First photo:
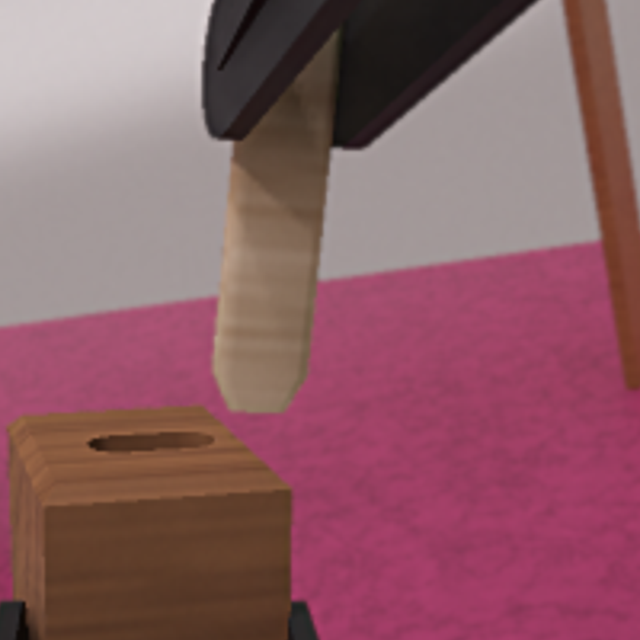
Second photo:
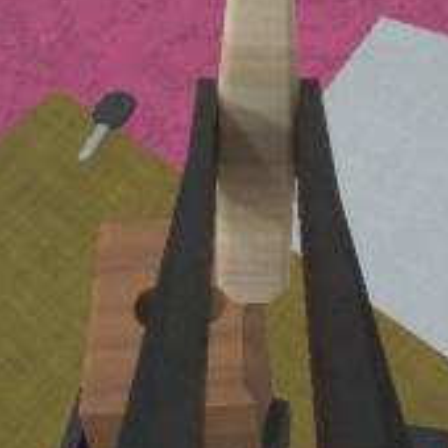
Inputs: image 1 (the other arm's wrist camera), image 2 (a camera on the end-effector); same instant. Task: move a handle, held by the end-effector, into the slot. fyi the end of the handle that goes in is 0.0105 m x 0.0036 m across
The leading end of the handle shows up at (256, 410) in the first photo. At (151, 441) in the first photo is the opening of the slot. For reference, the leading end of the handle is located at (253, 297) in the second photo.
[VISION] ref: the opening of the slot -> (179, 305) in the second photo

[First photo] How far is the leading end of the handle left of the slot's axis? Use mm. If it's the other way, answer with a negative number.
-11.3
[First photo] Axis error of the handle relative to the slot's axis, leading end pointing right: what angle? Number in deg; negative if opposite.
-5
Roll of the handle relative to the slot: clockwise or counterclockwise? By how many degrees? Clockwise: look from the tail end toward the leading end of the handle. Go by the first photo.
1 deg clockwise
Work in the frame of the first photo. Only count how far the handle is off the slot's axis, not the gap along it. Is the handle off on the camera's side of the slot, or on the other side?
the other side
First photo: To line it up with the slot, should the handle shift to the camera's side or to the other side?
the camera's side
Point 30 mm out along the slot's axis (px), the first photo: (149, 157)
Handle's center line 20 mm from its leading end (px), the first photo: (274, 223)
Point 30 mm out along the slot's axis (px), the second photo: (154, 177)
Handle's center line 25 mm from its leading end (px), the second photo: (256, 188)
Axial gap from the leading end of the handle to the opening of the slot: 3.2 mm
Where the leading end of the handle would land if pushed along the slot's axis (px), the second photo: (254, 309)
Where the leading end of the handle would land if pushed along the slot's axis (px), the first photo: (256, 438)
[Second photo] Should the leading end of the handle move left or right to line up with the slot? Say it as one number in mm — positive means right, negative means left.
-10.9
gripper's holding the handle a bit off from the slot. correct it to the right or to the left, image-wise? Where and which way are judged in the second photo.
to the left
